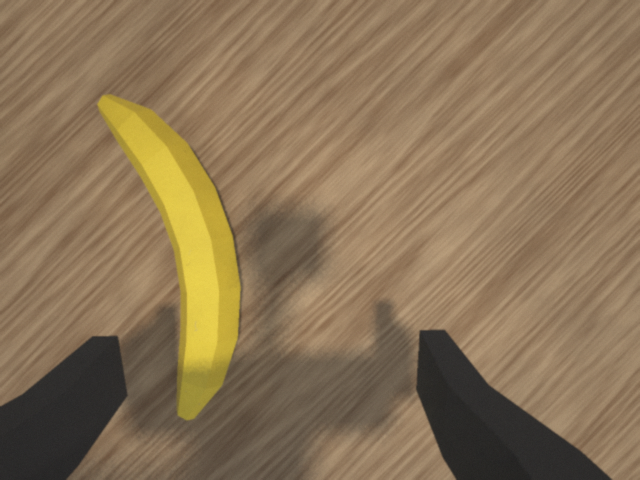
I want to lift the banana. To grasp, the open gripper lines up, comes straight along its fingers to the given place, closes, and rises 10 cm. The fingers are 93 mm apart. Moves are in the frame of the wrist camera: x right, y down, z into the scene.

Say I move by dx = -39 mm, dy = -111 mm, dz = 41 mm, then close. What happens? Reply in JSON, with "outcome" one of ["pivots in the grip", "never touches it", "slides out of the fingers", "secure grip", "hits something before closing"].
{"outcome": "never touches it"}
